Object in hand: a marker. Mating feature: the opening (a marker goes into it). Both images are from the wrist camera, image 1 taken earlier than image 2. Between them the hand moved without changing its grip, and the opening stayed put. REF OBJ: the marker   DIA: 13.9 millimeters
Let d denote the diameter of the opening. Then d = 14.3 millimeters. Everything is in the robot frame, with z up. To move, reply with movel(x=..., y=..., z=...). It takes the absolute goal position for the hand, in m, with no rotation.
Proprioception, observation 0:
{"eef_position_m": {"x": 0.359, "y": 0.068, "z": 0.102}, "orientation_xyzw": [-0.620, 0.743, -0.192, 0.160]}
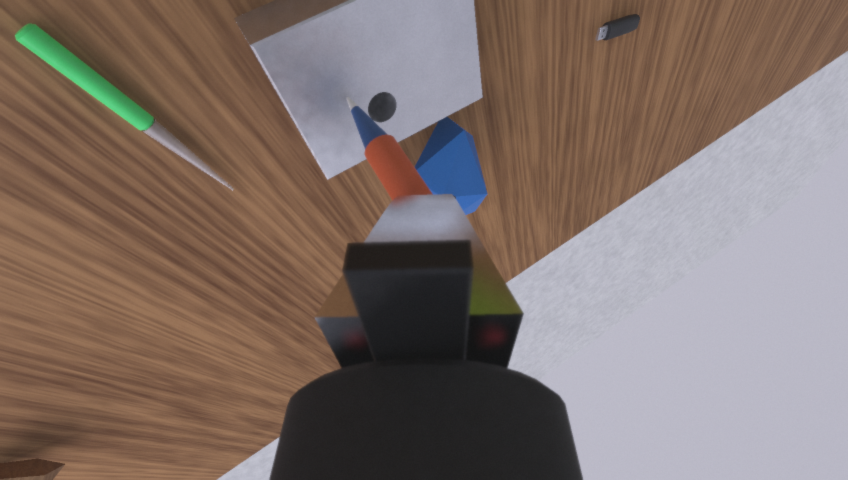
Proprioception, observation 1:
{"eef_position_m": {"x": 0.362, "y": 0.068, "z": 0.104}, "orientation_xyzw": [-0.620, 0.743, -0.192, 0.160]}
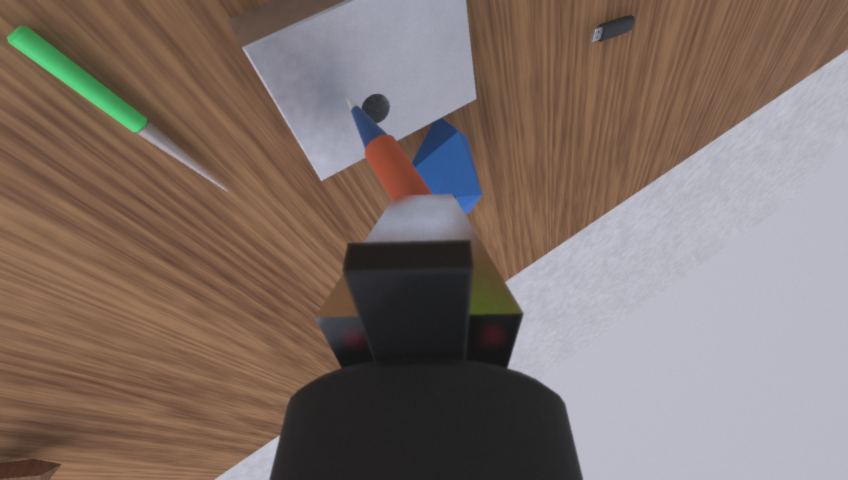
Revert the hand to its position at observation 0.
movel(x=0.359, y=0.068, z=0.102)
